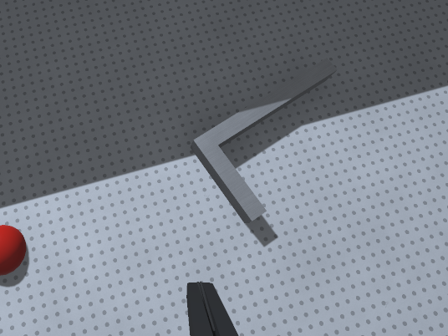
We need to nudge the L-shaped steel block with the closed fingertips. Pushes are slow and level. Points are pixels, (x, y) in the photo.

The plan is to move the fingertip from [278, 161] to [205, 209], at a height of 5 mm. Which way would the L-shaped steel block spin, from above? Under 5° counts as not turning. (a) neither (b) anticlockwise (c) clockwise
c

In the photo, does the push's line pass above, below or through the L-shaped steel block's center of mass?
Below it

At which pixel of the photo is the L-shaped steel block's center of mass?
[254, 130]
